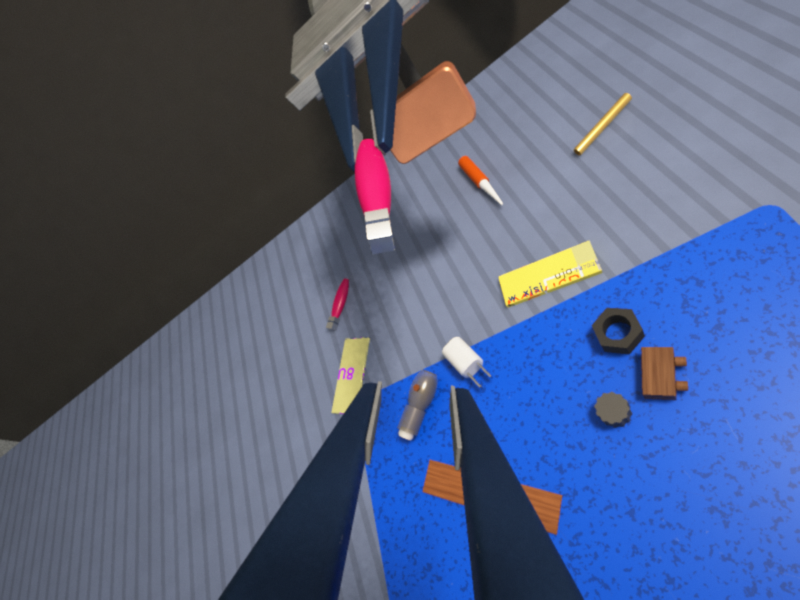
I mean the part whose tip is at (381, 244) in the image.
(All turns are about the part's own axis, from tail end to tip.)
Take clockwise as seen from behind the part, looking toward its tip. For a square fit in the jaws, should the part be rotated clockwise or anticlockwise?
Clockwise
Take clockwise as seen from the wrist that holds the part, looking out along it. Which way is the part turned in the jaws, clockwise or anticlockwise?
Anticlockwise
